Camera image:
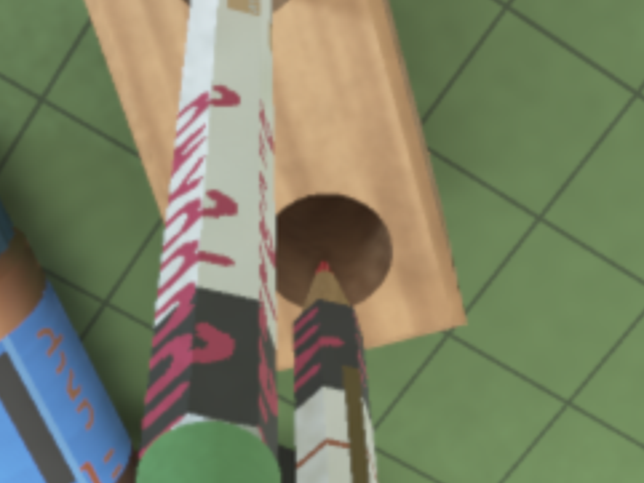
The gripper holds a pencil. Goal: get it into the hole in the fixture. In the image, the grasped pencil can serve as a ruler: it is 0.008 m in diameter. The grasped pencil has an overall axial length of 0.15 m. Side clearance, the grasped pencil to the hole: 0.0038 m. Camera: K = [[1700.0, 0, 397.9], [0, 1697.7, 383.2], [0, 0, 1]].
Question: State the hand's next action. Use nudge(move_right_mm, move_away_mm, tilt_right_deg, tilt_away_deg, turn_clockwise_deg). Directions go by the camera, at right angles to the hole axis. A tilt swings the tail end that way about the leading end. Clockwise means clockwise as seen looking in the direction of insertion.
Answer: nudge(0.4, -0.8, 0, 0, 0)

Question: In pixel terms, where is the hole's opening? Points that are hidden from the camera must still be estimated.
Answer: [326, 253]

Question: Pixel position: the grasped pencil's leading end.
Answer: [323, 264]

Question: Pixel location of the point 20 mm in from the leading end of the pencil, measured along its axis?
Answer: [329, 349]

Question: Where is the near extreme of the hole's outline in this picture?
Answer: [322, 193]

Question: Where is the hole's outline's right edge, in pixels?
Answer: [392, 249]

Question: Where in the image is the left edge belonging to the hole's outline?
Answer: [260, 258]

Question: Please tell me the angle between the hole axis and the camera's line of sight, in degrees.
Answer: 26°

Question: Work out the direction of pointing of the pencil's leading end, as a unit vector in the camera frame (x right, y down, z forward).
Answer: [-0.07, -0.51, 0.85]

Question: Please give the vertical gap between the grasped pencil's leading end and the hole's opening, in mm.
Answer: 1.3 mm

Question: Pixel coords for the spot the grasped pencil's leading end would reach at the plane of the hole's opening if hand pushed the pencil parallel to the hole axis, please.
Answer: [323, 259]
